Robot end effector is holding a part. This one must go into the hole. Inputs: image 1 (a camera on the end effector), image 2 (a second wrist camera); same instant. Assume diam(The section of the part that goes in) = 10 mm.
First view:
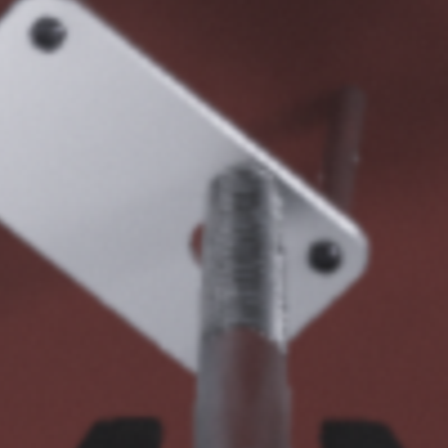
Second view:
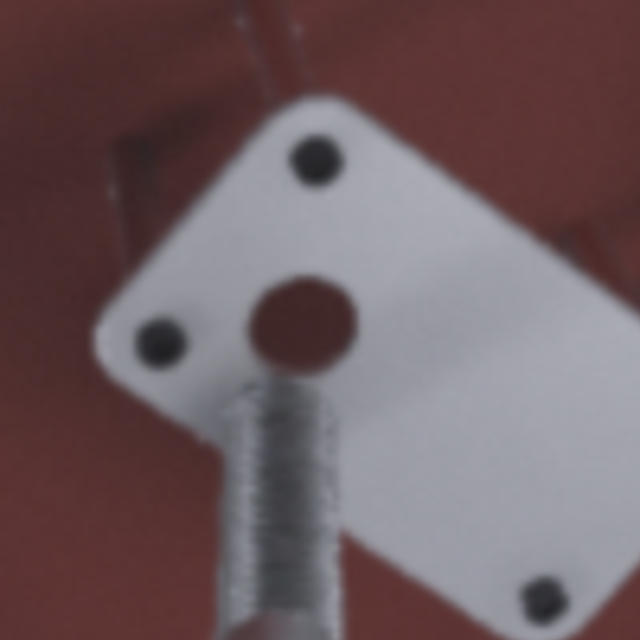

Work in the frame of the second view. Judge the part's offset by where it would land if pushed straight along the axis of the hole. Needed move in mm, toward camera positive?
8.0 mm
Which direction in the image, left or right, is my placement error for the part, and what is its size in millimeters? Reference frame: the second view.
Left, 4.2 mm
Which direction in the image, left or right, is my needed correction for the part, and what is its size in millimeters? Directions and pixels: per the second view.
Right, 4.2 mm
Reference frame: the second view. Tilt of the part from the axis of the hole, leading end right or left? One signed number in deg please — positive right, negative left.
8
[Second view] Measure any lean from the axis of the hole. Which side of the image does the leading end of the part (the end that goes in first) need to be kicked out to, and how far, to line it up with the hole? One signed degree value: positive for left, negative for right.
8°
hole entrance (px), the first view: [227, 248]
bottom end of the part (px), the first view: [242, 195]
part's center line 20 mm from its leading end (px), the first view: [242, 290]
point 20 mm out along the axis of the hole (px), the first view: [202, 349]
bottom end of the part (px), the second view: [280, 421]
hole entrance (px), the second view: [303, 327]
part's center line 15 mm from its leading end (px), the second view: [279, 520]
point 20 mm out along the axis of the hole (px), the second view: [338, 447]
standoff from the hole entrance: 0.8 mm
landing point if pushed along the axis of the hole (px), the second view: [279, 416]
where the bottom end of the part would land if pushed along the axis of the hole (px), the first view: [243, 192]
